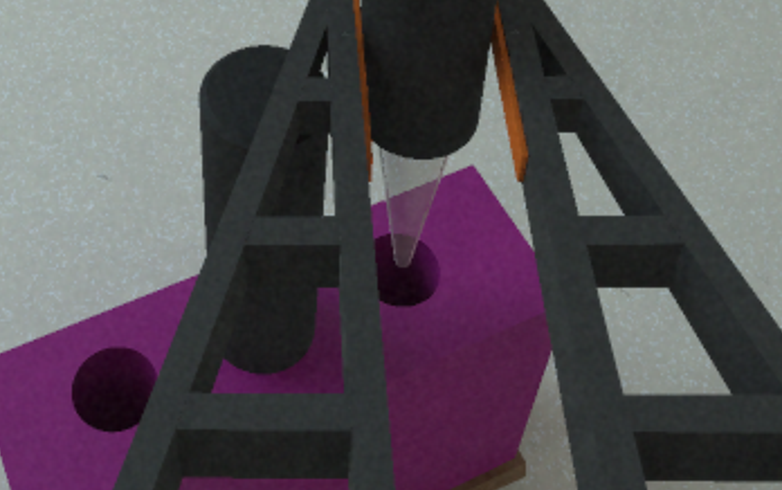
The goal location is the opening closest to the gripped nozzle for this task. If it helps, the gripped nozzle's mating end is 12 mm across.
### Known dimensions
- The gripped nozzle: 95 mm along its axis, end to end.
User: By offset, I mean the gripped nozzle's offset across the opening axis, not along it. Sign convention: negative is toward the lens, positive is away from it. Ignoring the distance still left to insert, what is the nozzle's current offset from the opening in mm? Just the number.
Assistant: -4.6
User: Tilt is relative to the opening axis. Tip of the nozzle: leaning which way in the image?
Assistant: Right
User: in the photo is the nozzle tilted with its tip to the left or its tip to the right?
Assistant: right
